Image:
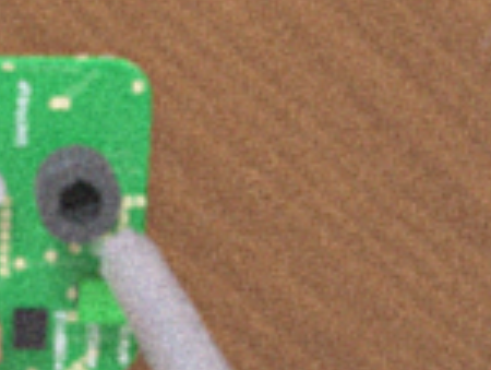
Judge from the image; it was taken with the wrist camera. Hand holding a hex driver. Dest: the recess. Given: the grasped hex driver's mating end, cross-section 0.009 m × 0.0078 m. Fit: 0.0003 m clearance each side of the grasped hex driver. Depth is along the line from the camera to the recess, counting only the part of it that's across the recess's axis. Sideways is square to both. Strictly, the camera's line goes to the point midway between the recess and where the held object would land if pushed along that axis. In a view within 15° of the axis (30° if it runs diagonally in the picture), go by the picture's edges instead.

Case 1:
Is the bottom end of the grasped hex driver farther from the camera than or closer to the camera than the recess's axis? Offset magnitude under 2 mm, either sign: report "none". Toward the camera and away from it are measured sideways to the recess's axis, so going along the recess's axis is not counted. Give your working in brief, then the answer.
Tip at [126, 255], recess at [80, 203]
Gap along the axis ≈ 66.5 mm
Pushed straight in, it lands at [86, 147]
Its miss has a component of 50.4 px closer to the camera
Scale that way ≈ 5.26 px/mm
Offset = 50.4 / 5.26 = 9.6 mm
Answer: Closer
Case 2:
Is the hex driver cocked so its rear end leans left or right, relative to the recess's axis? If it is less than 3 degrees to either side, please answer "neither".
Right
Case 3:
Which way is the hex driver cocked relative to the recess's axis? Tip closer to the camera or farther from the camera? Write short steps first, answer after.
If it were straight, the hex driver would be seen about 19° from end-on
It's seen about 23° from end-on
Its rear end leans 23 - 19 = 4° farther from the camera, so its tip points closer to the camera
Answer: Closer
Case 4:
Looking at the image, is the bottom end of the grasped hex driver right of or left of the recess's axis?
Right
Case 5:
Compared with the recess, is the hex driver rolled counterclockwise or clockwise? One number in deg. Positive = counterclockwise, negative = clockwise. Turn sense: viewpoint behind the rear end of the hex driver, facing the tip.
1
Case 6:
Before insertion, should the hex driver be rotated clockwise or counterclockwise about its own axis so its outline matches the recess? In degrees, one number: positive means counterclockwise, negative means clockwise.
-1
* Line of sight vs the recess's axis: 16 degrees
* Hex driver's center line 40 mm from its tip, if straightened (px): [159, 346]
